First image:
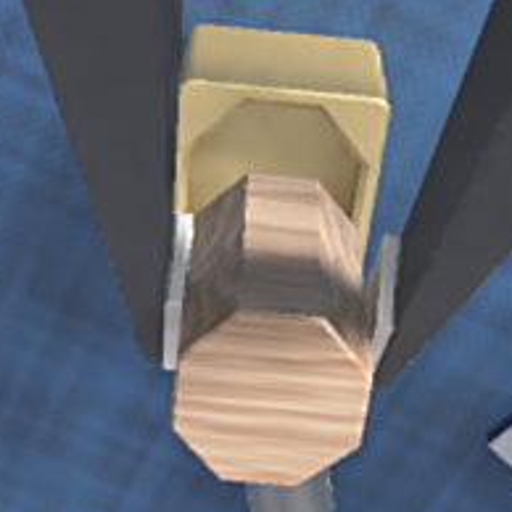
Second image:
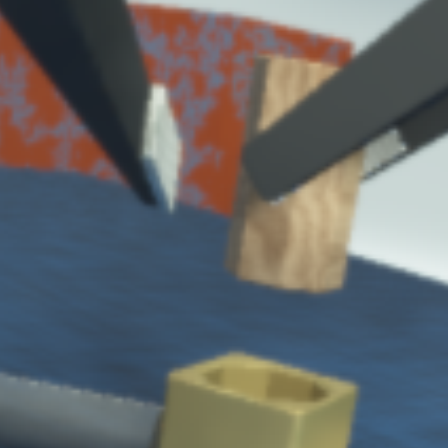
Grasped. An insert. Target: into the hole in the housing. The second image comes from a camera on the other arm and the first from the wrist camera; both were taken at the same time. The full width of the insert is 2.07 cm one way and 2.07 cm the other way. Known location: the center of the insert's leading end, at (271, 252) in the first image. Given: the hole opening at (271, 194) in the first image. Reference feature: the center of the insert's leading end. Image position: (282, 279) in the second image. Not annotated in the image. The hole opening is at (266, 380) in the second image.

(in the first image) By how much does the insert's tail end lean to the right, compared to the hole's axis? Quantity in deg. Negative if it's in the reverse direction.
0
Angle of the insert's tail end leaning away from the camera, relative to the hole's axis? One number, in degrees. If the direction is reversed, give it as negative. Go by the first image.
0
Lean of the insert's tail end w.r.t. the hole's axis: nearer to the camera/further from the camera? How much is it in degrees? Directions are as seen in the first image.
0°
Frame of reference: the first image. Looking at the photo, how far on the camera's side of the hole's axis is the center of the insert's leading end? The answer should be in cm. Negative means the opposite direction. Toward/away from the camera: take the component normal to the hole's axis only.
0.00
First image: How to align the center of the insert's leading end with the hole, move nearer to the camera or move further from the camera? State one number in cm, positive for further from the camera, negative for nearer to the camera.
0.00
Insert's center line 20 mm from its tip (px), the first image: (270, 323)
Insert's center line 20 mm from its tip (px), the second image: (299, 172)
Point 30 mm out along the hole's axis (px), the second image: (291, 226)
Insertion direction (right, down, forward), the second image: [-0.17, 0.94, 0.29]
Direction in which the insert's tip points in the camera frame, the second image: [-0.17, 0.94, 0.29]
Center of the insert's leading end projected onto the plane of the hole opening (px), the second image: (266, 380)
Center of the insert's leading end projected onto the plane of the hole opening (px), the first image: (272, 194)
